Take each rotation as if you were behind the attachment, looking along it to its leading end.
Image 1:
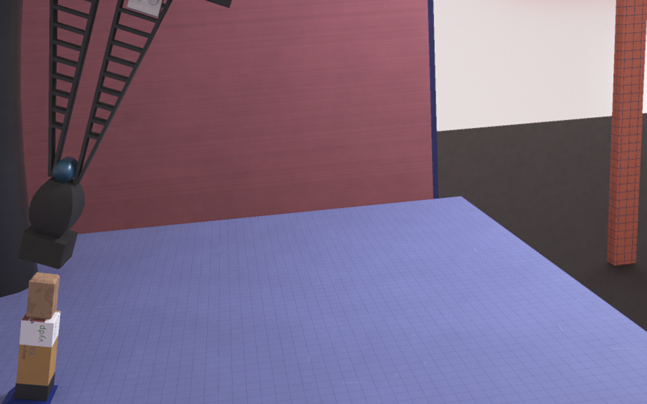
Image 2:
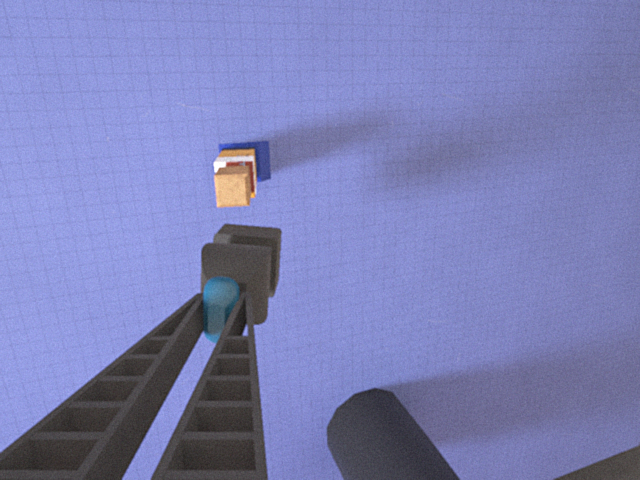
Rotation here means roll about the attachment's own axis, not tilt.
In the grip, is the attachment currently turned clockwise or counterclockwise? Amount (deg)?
Clockwise, 6 degrees
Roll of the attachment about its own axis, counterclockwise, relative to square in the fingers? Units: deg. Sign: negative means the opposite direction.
-6
